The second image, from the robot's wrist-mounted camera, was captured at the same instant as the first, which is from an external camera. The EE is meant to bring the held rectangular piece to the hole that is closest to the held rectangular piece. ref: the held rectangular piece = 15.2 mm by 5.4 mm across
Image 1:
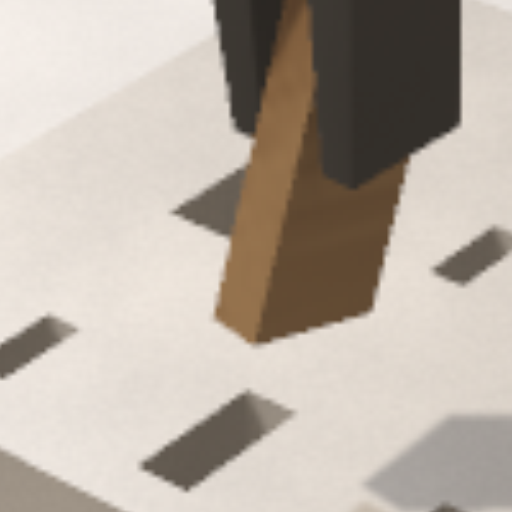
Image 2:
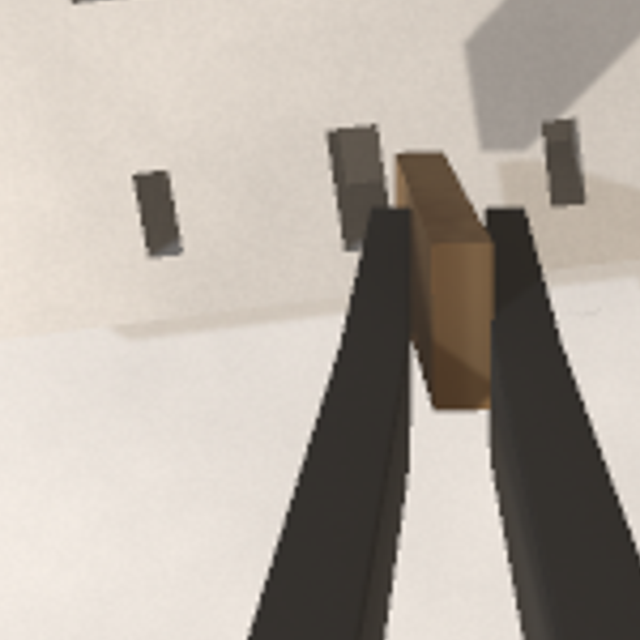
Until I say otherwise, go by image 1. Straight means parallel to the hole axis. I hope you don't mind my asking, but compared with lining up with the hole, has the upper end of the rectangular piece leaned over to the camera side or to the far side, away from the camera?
Far side
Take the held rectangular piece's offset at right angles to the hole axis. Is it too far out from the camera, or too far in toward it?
Too far in toward the camera, 2.5 mm.
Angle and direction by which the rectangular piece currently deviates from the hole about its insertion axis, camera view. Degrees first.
7° clockwise
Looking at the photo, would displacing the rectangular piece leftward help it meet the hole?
Yes
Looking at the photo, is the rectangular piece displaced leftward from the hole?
No
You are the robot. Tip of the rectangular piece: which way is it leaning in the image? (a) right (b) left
b
